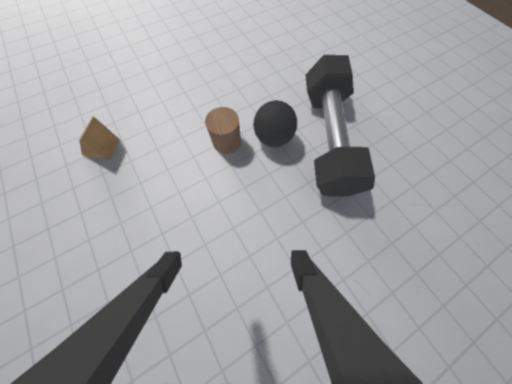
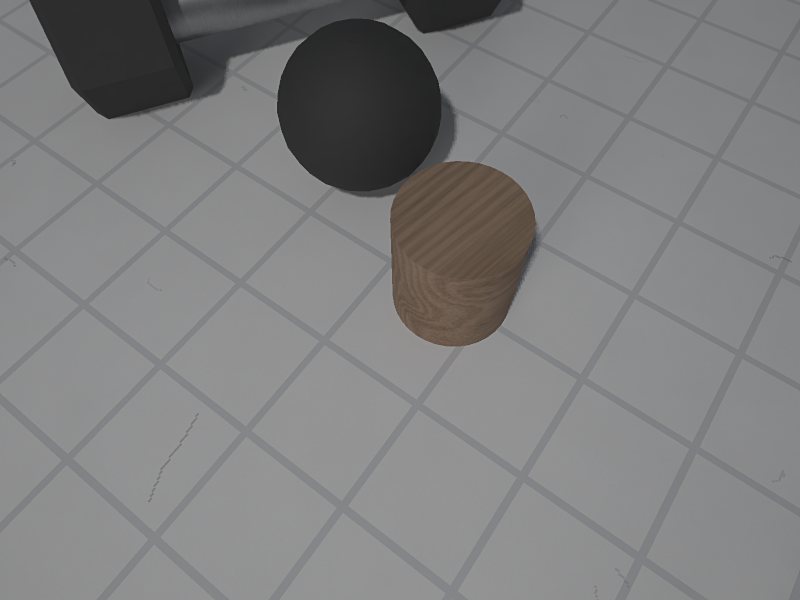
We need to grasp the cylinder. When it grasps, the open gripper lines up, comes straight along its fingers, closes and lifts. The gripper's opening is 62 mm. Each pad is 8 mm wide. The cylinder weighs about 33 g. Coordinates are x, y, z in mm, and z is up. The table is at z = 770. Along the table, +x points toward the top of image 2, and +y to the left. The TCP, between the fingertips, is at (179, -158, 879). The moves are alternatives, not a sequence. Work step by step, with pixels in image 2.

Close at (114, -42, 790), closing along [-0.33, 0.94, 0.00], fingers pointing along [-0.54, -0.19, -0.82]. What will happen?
Open fingertips: (409, 235) and (583, 184)
Their height above the table: 20 mm
Way in: a finger hits the cylinder at (405, 207).
Answer: A finger hits the cylinder on the way in.

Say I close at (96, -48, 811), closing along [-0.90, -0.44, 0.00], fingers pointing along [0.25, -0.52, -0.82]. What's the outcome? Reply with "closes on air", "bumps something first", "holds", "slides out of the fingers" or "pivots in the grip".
Open fingertips: (479, 142) and (598, 302)
Their height above the table: 41 mm
Way in: clear.
The fingers overlap it by 6 mm from their tips.
They meet a corner or a slope.
That's too steep for friction to hold.
Answer: slides out of the fingers

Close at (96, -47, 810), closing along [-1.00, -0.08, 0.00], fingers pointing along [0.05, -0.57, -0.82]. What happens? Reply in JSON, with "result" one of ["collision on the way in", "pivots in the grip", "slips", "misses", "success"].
Open fingertips: (514, 135) and (554, 312)
Their height above the table: 40 mm
Way in: clear.
The fingers overlap it by 7 mm from their tips.
They meet a corner or a slope.
That's too steep for friction to hold.
Answer: {"result": "slips"}

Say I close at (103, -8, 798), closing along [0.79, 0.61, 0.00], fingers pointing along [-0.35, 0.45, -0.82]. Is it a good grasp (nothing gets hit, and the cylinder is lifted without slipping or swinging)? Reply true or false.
Open fingertips: (336, 160) and (458, 291)
Their height above the table: 28 mm
Way in: a finger hits the ball at (378, 47).
Answer: false

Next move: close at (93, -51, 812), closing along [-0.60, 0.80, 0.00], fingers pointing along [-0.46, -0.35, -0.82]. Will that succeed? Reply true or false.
Open fingertips: (462, 279) and (624, 169)
Their height above the table: 42 mm
Way in: a finger hits the cylinder at (430, 272).
Answer: false
